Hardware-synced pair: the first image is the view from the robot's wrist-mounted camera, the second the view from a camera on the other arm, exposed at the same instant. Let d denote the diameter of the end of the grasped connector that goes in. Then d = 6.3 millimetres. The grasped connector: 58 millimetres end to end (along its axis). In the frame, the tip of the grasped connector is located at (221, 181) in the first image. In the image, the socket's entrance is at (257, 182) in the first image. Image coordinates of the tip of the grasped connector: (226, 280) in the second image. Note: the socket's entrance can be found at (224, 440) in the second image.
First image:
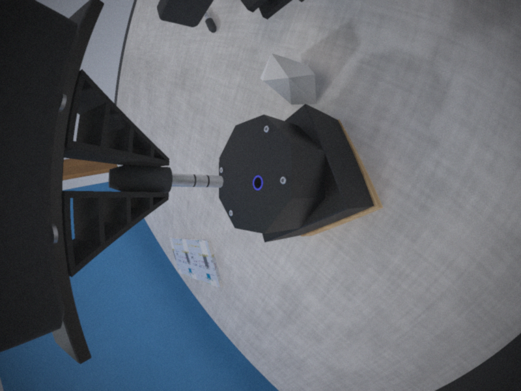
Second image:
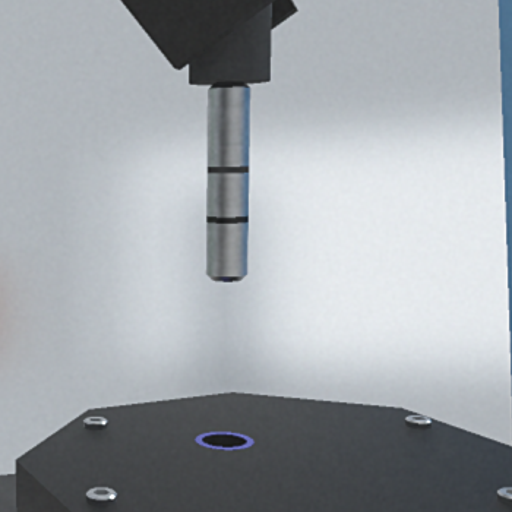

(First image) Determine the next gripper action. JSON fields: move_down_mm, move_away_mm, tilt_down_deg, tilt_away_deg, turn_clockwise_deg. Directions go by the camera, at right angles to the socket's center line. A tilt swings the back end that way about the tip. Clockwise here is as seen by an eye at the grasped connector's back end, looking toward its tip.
{"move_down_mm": -0.3, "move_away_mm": 0.1, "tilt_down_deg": 0, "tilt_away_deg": 0, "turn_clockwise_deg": 0}

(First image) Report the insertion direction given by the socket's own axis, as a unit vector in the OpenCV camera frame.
[0.75, 0.00, 0.66]

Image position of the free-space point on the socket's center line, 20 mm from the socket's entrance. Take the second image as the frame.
(225, 316)

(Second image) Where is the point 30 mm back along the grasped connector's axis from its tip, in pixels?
(229, 82)

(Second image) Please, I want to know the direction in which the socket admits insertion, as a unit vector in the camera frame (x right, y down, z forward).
[0.02, 0.99, 0.15]

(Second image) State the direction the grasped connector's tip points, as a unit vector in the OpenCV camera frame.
[0.02, 0.99, 0.15]

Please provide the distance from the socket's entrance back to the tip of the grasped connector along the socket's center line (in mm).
25.7 mm

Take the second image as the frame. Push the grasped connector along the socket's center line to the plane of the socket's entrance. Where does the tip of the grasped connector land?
(224, 440)

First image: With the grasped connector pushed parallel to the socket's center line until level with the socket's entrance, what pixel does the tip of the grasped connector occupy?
(257, 183)

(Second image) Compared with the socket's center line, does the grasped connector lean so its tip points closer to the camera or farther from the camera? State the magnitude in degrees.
0.0°
